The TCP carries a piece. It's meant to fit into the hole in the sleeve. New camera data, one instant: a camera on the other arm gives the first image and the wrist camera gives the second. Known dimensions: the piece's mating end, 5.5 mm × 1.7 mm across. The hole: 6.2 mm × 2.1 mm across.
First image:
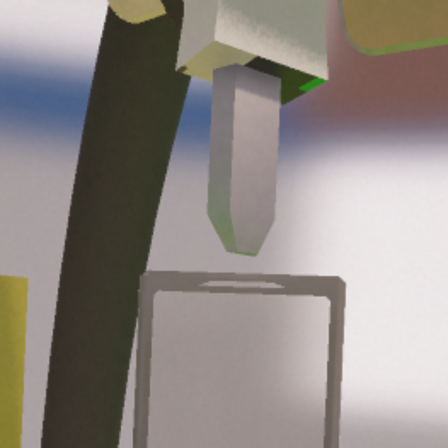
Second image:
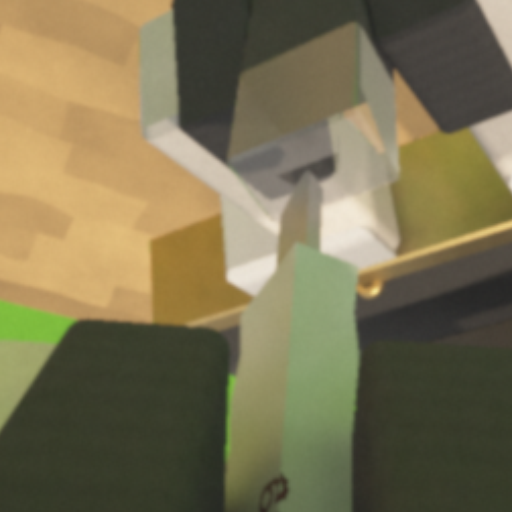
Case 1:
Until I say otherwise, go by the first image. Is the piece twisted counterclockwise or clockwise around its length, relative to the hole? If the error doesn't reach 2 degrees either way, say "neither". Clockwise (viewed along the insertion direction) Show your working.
Across its leading end, its midline runs from [229, 251] to [258, 256]
Matched to the hole, that would run from [226, 253] to [261, 254]
So it's rolled about 34° counterclockwise
=> counterclockwise
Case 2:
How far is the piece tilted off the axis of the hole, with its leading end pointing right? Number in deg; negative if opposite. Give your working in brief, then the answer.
Leading end at [244, 253]
10 mm back along its center line: [250, 112]
If it were straight, that would be at [250, 112]
The difference has a component of 0.0 px left
At about 14.15 px/mm, that's 0.0 / 14.15 = 0.0 mm
Its tail end leans asin(0.0 / 10) = 0° that way
=> 0
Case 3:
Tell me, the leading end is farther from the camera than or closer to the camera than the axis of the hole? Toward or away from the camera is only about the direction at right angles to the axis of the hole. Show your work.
The first image: leading end at [244, 253], hole at [241, 284]
The second image: leading end at [304, 180], hole at [312, 172]
Let g be the gap along the axis, d the offset away from the first image's camera, and s the offset to the right in the first image
s ≈ 0.1 mm
In the first image it looks 2.1 mm out along the axis: 0.99 g - 0.17 d = 2.1
In the second image it looks 0.7 mm out along the axis: 0.66 g - 0.65 d - 0.38 s = 0.7
Solving: g = 2.3 mm, d = 1.2 mm
=> farther
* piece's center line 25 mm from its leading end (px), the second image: [288, 434]
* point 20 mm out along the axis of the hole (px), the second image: [302, 354]
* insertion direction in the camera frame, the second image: [0.10, -0.73, 0.68]
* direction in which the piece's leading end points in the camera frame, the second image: [0.10, -0.73, 0.68]
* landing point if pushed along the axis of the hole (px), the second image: [305, 161]
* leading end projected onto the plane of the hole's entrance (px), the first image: [242, 287]
